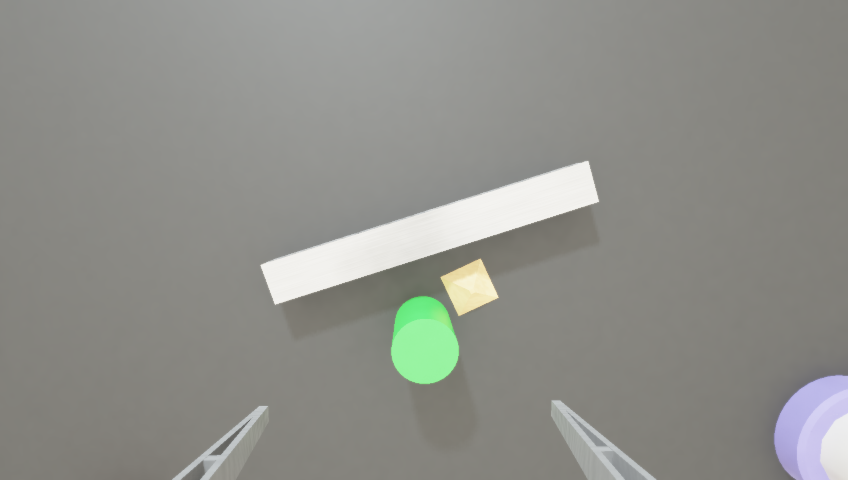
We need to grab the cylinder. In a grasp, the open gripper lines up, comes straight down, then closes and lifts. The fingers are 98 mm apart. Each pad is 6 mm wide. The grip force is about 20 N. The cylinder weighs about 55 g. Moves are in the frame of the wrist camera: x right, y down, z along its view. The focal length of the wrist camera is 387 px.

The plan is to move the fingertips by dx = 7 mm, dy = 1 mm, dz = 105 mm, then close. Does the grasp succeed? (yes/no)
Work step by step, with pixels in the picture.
Open fingertips: [347, 339] and [506, 336]
Their height above the table: 35 mm
Way in: clear.
The fingers overlap it by 17 mm from their tips.
Width at the pads: 38 mm
Once gripped, the pads press on it head-on.
Weight: about 55 g
Center of mass: [423, 335], 2 mm horizontally from the middle of where it's gripped
The pads can hold that.
Answer: yes

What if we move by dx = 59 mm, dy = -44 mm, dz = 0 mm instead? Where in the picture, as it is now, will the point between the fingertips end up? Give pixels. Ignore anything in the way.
[580, 283]

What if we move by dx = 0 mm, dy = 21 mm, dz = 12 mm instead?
[412, 451]

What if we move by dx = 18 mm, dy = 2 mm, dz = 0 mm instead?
[463, 417]

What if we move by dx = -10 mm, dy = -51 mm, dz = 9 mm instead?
[384, 261]
